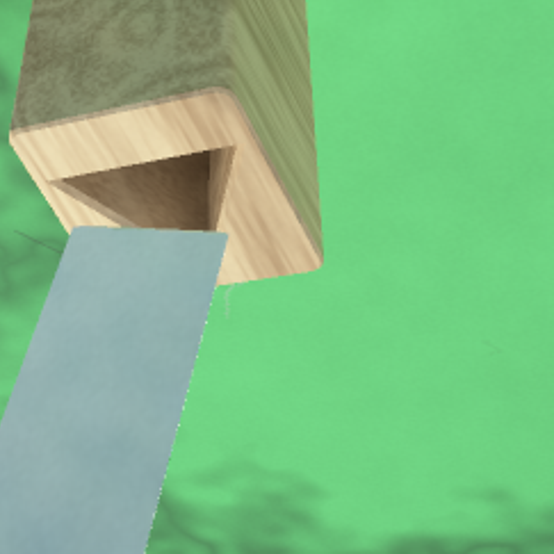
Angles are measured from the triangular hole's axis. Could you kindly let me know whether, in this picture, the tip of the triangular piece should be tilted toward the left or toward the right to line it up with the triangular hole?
The tip should be tilted toward the left.
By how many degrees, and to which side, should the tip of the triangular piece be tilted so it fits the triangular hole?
13° to the left
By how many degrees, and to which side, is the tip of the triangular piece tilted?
13° to the right
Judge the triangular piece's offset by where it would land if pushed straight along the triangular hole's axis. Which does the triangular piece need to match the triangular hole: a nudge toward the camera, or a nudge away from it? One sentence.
It needs a nudge away from the camera.
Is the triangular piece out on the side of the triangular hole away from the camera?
No
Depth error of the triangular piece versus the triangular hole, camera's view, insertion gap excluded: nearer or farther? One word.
nearer
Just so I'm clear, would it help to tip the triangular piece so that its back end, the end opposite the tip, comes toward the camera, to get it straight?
Yes
